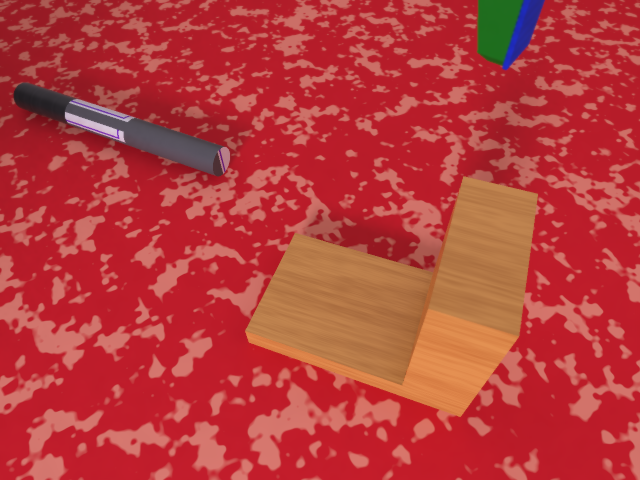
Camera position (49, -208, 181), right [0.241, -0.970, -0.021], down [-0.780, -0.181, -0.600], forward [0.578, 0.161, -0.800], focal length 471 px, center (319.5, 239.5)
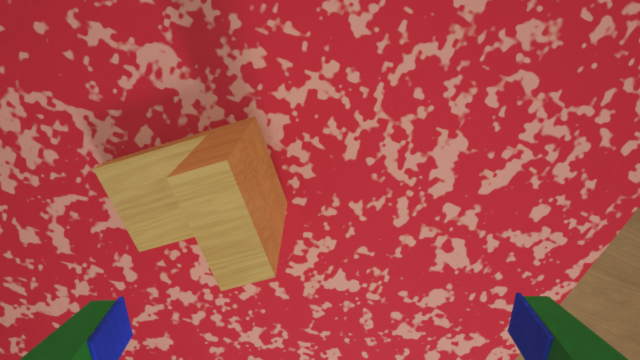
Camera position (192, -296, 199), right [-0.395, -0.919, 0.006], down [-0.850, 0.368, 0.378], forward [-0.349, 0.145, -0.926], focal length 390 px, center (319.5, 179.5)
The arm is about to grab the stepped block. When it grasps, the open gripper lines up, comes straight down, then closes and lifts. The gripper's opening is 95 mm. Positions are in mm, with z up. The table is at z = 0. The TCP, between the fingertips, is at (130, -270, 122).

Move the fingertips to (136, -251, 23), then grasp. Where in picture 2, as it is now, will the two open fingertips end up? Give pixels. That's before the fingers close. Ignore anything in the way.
(180, 175) and (376, 174)

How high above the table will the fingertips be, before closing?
23 mm

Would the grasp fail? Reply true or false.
false
